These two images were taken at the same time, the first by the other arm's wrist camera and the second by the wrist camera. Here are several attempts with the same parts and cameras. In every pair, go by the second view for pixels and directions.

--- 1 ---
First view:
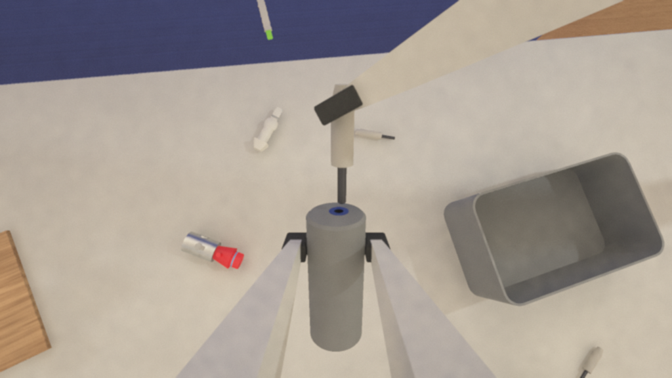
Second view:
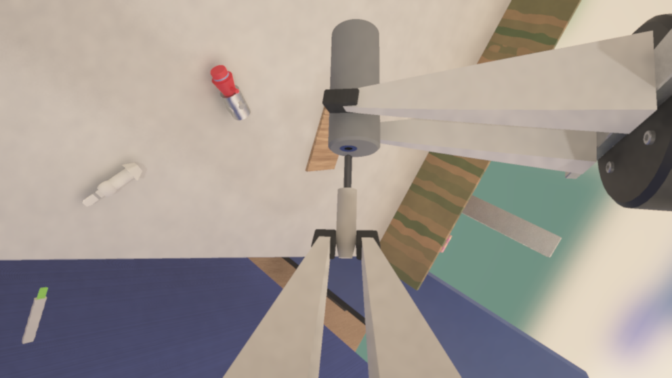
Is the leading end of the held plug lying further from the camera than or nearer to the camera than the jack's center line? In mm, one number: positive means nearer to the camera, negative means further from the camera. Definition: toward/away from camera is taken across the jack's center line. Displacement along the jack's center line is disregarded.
1
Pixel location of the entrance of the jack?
(348, 148)
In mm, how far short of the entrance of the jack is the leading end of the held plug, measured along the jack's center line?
4 mm

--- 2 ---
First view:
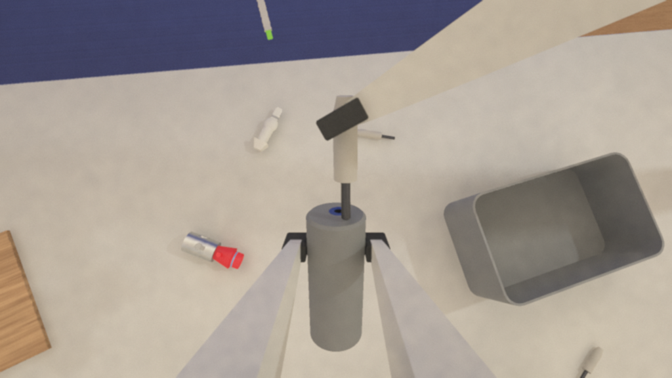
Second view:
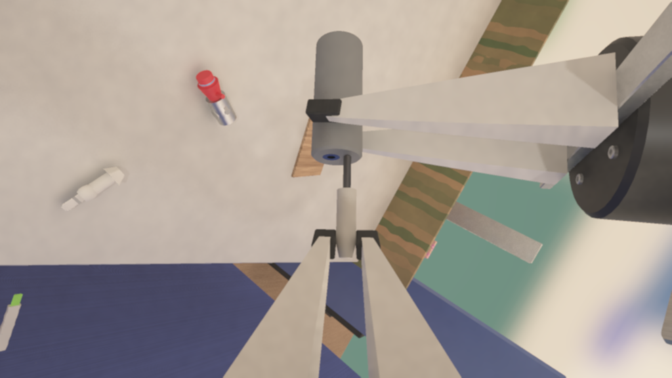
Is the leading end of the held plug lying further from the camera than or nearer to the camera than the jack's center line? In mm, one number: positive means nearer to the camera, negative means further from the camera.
6
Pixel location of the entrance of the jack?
(331, 157)
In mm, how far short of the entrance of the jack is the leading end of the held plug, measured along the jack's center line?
1 mm

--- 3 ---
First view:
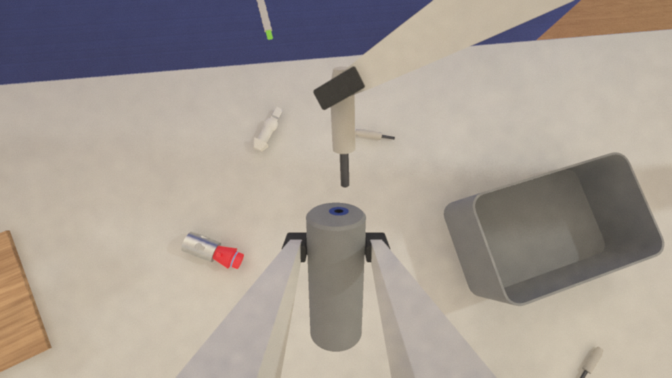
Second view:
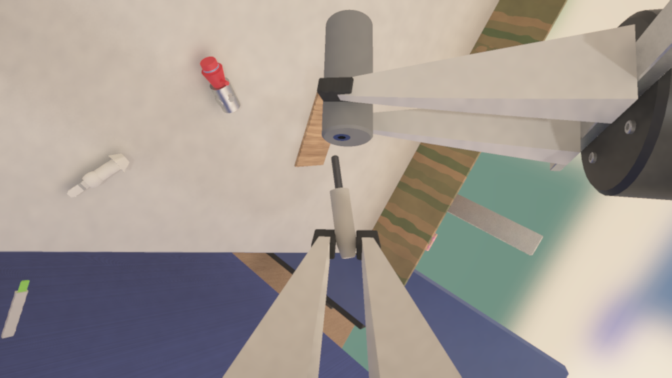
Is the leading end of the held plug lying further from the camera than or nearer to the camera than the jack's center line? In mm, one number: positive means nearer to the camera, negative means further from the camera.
2
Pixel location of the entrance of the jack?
(341, 137)
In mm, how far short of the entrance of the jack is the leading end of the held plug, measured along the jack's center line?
11 mm

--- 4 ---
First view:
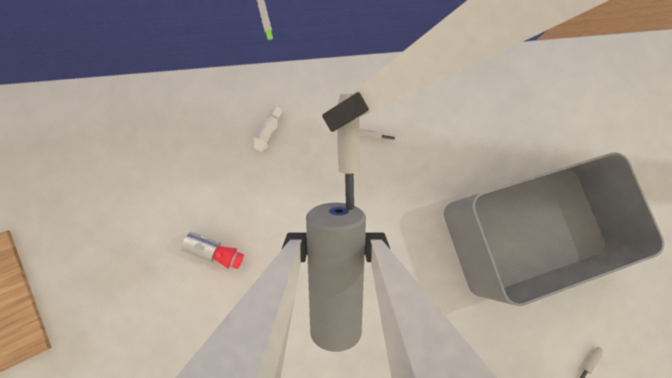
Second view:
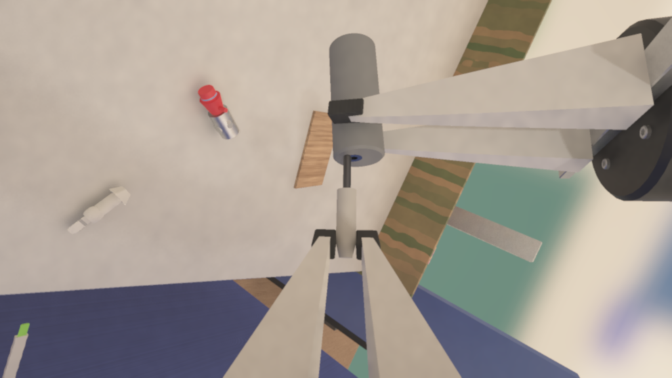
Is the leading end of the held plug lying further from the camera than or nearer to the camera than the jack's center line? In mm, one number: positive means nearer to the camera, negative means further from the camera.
5
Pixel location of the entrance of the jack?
(353, 158)
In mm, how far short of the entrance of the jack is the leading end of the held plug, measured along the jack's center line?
0 mm

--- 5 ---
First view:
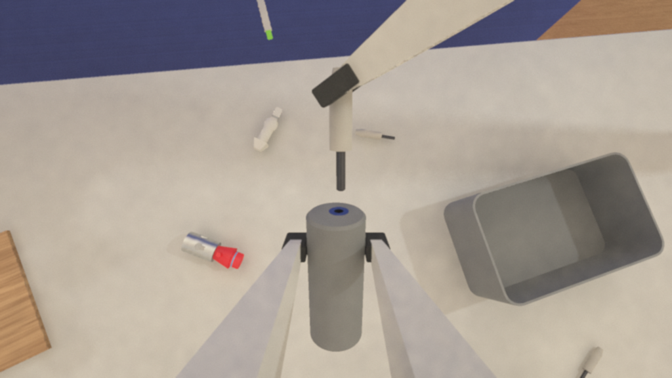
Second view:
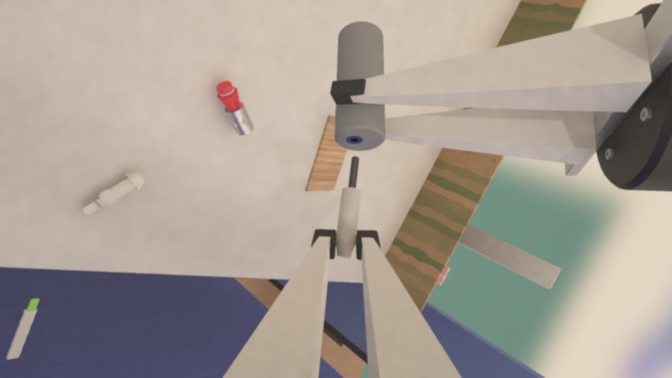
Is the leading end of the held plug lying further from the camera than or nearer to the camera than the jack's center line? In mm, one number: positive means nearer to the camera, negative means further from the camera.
1
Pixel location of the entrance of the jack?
(354, 139)
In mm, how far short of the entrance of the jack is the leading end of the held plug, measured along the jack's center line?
11 mm
